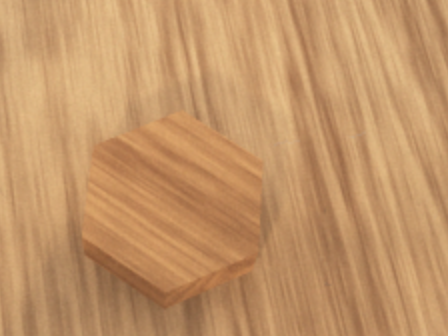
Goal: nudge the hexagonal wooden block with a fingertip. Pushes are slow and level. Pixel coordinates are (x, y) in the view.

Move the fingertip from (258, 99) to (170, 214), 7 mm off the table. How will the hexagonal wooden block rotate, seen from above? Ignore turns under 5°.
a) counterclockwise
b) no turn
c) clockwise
b

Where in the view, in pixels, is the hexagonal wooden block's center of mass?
(173, 208)
